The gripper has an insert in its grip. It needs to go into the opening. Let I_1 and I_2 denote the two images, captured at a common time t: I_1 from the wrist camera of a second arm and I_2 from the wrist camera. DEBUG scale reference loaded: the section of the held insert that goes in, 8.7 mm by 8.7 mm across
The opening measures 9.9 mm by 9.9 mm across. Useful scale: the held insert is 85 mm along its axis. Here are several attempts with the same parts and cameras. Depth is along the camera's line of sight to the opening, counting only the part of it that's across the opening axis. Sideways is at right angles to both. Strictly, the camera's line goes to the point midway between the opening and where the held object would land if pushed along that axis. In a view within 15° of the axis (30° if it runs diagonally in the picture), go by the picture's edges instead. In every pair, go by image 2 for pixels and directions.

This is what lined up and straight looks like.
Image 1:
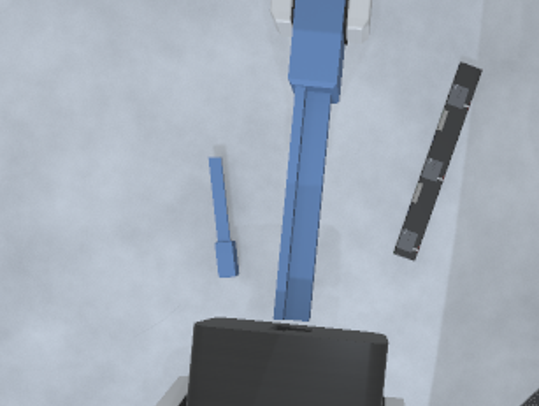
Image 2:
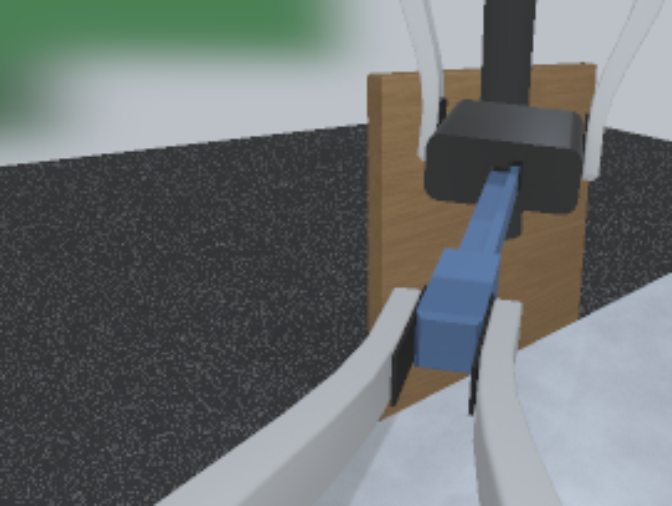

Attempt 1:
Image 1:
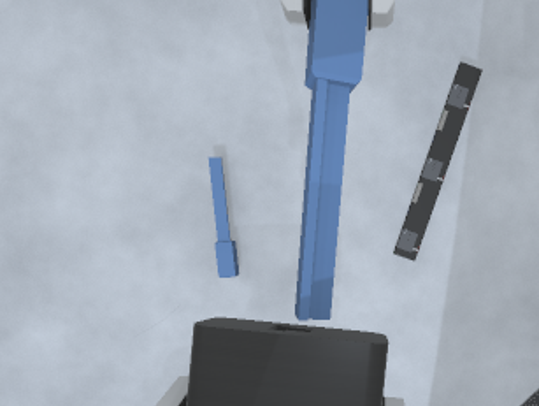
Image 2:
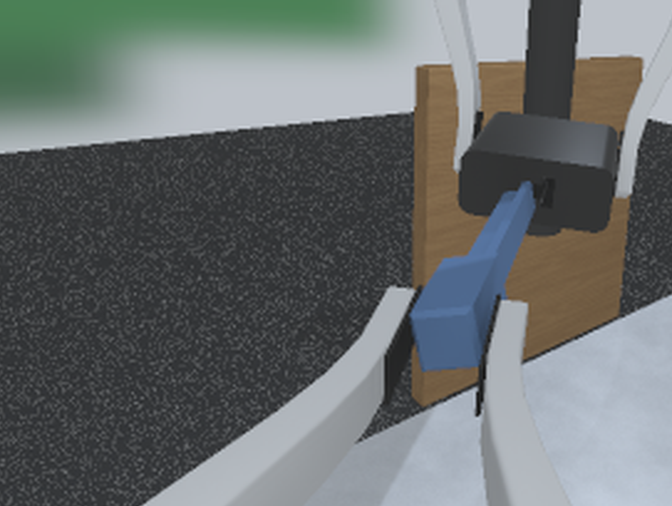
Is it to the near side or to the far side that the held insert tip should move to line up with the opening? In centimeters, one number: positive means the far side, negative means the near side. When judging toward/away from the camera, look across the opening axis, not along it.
-0.21
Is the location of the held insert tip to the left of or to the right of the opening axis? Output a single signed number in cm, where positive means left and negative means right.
+0.48
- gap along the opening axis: 0.33 cm
